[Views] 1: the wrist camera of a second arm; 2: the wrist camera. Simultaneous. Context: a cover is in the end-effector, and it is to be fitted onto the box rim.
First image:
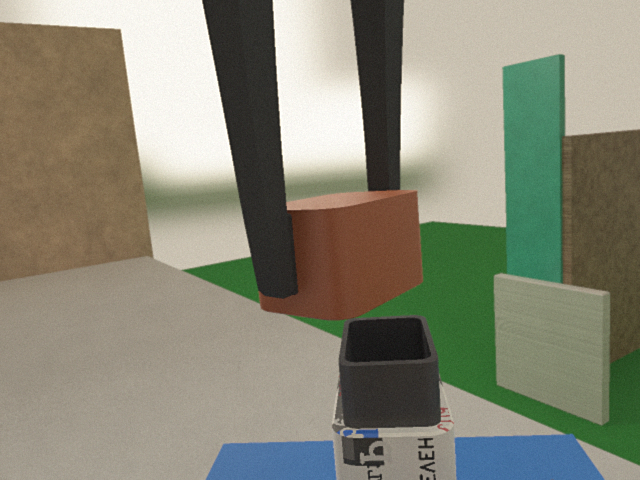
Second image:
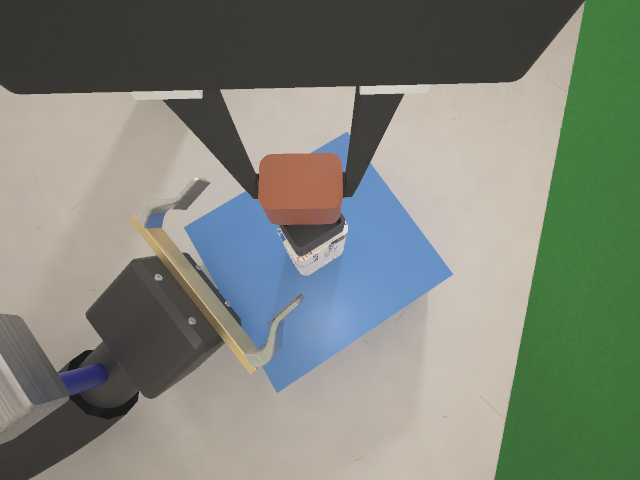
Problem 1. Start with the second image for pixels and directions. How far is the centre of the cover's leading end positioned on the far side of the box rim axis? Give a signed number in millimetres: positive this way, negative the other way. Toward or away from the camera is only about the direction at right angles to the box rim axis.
8.9
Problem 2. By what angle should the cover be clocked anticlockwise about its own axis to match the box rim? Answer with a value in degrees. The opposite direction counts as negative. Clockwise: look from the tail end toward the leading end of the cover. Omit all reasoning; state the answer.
32
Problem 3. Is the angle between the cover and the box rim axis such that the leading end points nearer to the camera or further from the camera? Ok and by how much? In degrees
nearer, 1°
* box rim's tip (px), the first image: [386, 337]
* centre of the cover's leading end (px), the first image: [345, 293]
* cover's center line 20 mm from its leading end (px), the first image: [338, 213]
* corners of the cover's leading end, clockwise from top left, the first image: [249, 309], [343, 272], [431, 278], [347, 323]
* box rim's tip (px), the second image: [311, 221]
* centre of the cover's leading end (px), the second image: [303, 199]
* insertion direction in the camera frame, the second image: [0.02, 0.23, 0.97]
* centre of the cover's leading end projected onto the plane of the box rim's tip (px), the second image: [304, 207]
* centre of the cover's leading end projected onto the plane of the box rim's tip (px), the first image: [348, 337]
